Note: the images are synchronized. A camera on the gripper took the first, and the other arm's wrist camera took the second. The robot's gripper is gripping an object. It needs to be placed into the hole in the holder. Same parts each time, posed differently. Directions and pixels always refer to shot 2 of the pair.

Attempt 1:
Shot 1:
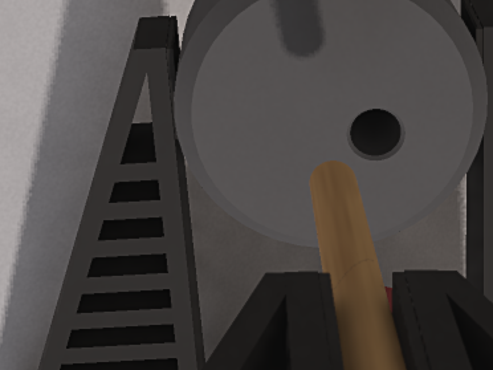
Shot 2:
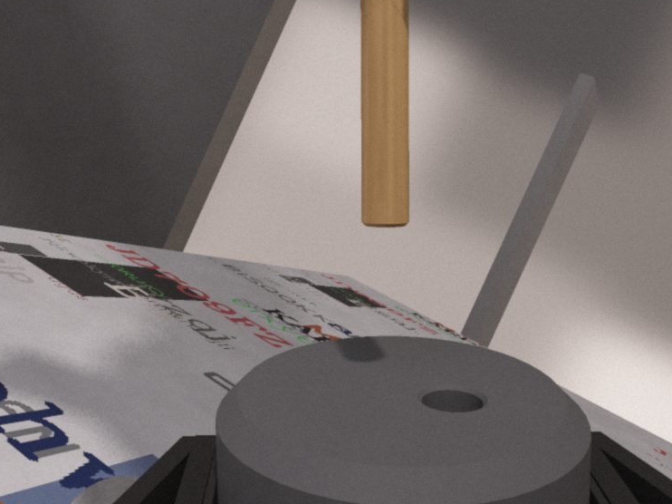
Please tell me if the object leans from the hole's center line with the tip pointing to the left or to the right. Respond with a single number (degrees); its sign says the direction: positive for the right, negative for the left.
0.4
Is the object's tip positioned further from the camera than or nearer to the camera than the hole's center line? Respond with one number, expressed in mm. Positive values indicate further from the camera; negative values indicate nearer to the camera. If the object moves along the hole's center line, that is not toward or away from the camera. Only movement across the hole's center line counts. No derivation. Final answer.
2.5
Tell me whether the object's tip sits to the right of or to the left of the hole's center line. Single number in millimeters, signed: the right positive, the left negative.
-7.4
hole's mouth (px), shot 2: (452, 397)
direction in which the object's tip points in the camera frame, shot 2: [0.01, 1.00, 0.03]

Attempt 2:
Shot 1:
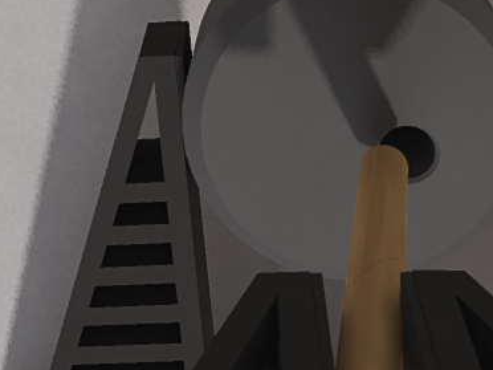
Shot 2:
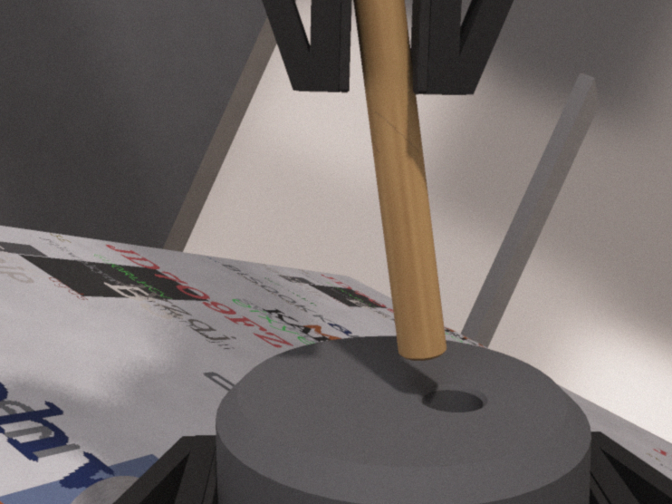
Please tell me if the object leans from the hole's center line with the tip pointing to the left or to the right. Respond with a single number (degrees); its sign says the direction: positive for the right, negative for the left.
7.1
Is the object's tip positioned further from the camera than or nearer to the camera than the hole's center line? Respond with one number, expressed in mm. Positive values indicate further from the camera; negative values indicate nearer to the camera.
0.5
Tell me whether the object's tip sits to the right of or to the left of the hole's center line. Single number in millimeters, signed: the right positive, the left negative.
-3.2
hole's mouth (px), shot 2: (452, 397)
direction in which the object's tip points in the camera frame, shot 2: [0.14, 0.98, 0.12]

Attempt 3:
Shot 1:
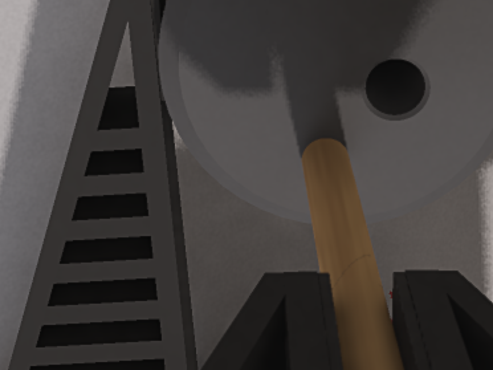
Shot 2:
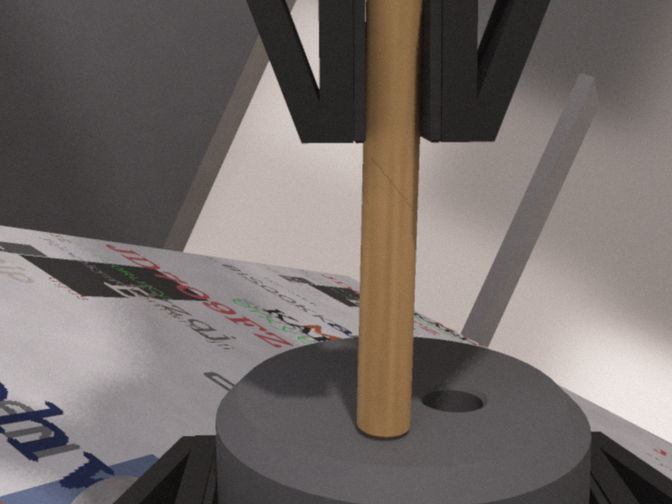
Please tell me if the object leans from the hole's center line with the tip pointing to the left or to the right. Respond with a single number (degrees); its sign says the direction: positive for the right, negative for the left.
-1.7
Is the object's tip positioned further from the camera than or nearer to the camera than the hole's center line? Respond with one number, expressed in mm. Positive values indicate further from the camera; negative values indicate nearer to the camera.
-8.8
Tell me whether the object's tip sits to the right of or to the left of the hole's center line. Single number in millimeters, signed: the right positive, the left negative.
-7.1
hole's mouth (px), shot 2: (452, 397)
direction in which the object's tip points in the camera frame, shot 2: [-0.01, 0.99, 0.15]
